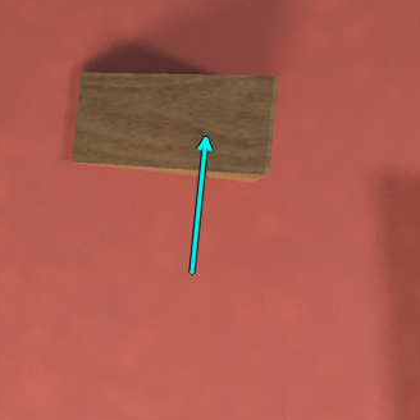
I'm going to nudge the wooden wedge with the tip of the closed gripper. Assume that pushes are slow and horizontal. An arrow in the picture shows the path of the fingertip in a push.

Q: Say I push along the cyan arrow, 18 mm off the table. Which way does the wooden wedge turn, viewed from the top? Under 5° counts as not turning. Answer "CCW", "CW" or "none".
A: CCW
